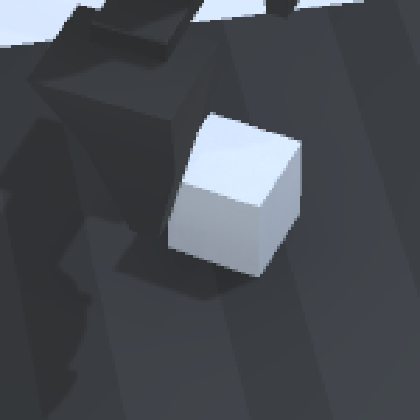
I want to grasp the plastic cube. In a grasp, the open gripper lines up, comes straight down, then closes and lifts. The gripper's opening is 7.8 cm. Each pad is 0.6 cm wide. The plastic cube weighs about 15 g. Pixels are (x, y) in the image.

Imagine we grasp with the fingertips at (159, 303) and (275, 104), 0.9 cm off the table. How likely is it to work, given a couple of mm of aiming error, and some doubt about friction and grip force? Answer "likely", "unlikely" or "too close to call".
likely
